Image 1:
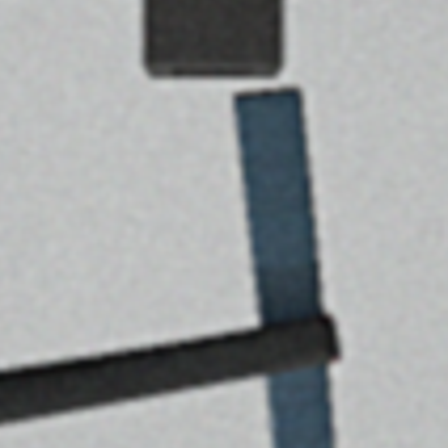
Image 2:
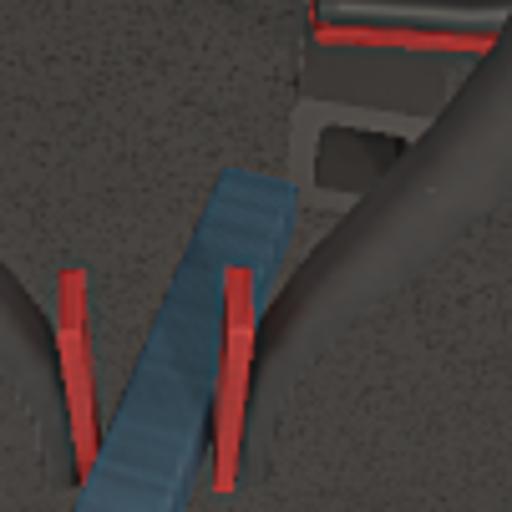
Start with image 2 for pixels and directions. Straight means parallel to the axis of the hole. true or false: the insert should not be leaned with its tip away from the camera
false

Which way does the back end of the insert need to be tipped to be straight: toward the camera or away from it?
The back end needs to be tipped toward the camera.

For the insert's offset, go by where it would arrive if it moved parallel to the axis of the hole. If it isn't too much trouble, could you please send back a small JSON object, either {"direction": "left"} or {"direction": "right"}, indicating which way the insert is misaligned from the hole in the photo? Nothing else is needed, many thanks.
{"direction": "left"}

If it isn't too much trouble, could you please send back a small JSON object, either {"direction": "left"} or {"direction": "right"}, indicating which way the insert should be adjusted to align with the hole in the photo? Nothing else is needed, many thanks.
{"direction": "right"}

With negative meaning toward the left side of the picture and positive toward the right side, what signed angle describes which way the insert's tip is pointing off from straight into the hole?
+11°

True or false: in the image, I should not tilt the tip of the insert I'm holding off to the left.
False

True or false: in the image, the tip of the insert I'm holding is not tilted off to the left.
True

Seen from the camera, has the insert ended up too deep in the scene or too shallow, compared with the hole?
Too deep

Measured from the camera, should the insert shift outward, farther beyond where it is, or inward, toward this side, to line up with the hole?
Inward
